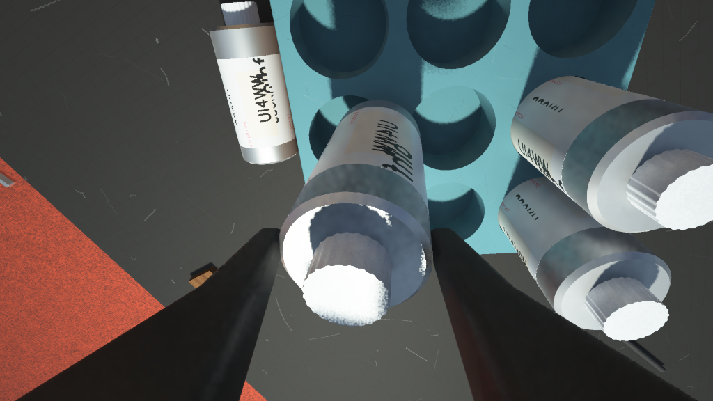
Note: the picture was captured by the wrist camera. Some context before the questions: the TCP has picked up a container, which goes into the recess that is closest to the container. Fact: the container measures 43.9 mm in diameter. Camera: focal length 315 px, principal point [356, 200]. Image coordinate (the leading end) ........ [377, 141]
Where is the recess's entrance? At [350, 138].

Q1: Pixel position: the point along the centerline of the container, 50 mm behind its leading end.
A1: [367, 189]
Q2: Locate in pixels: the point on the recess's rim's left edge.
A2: [309, 137]
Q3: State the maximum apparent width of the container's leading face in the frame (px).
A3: 76 px
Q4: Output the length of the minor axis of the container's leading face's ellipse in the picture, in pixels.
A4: 72 px
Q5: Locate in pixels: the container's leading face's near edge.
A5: [380, 102]
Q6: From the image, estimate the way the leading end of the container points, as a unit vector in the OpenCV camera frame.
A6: [0.13, -0.53, 0.84]
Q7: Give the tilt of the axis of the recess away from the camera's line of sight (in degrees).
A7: 19°
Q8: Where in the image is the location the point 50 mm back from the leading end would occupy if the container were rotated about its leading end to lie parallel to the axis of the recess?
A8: [380, 185]
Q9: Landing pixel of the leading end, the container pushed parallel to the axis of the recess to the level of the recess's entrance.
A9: [377, 138]
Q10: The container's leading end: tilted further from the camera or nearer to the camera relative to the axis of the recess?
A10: Nearer
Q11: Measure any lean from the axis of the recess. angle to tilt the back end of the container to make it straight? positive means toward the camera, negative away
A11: +3°
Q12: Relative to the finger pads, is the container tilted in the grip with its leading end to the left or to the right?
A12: Right
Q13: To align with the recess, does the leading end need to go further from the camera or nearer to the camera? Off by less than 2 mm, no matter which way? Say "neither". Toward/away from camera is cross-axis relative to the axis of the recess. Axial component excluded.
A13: neither
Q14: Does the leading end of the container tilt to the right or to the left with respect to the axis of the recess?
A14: Right
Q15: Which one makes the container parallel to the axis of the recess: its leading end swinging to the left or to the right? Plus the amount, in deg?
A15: Left, 6°
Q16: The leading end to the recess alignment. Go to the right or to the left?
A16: Left
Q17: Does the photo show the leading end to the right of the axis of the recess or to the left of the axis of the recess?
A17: Right
